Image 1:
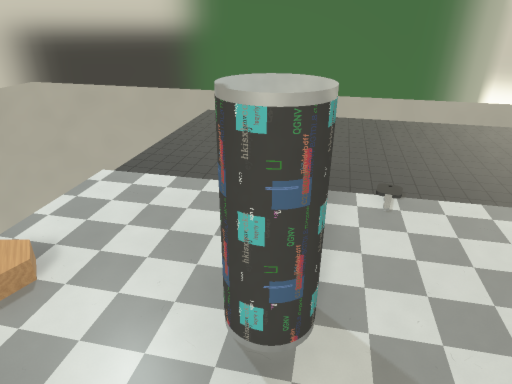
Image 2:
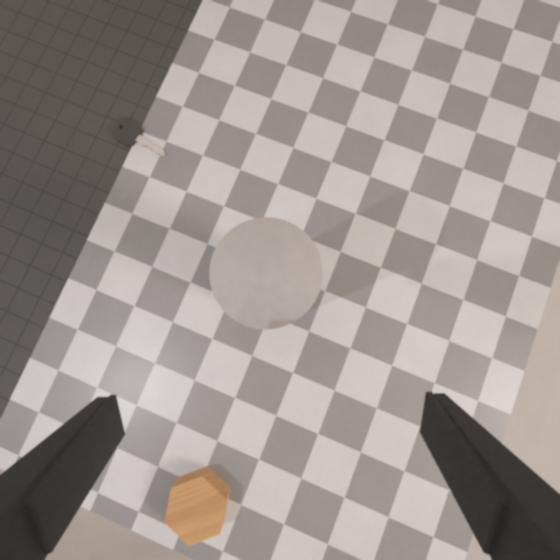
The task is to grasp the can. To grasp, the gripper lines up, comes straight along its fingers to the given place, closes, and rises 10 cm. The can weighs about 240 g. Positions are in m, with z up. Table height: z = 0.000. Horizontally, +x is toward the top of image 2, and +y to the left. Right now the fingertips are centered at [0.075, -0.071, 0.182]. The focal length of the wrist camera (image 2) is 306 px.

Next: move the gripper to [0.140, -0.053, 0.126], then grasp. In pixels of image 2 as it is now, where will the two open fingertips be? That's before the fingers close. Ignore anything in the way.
[153, 243] and [329, 239]

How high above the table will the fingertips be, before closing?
0.126 m

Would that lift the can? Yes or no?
Yes
